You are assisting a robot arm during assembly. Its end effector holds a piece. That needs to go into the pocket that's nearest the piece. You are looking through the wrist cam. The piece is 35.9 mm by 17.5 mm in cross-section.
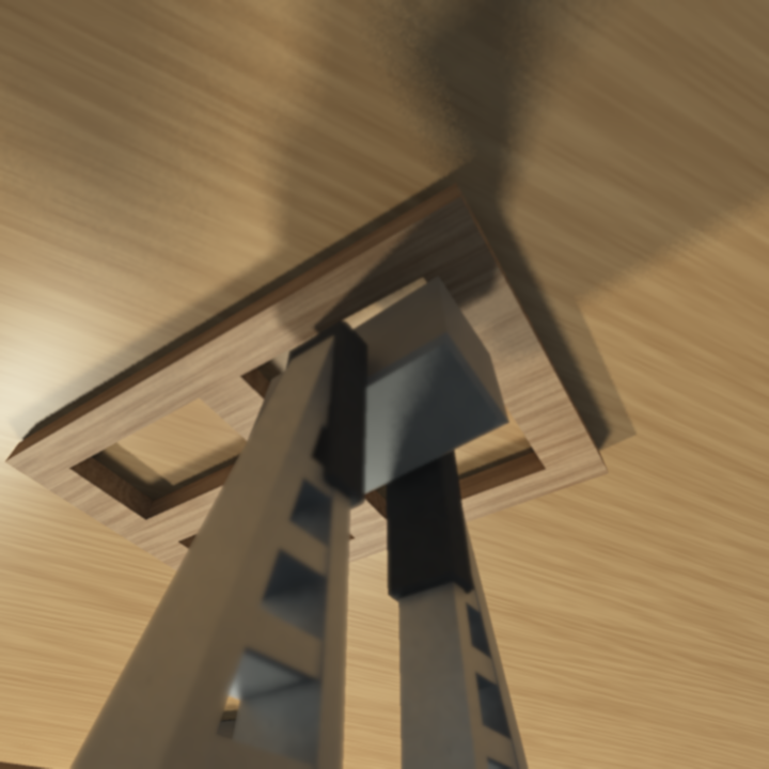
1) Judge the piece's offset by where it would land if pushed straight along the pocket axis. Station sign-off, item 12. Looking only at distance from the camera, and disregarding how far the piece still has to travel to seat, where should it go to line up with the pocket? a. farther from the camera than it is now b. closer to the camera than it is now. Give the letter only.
a
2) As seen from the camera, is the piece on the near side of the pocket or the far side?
near
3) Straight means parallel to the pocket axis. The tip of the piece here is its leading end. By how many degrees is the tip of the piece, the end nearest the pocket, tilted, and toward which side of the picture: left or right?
2° to the right
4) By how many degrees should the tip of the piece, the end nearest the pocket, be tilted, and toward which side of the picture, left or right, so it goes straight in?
2° to the left
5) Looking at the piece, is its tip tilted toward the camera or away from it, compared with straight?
away
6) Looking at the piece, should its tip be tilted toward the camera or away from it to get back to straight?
toward
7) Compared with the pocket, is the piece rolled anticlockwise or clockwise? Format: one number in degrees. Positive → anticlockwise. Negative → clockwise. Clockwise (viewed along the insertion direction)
3
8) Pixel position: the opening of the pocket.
[359, 372]
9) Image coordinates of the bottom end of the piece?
[378, 364]
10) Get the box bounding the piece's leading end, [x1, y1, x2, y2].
[279, 280, 482, 434]
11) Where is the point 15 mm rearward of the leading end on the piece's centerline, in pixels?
[374, 411]
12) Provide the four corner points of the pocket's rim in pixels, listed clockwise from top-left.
[239, 376], [423, 277], [481, 368], [310, 445]
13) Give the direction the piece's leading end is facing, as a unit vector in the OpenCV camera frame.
[0.04, -0.53, 0.85]
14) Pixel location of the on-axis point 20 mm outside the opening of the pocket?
[355, 445]
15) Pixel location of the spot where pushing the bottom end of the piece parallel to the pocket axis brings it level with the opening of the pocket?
[378, 343]
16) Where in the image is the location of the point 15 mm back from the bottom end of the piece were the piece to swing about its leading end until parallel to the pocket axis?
[377, 422]
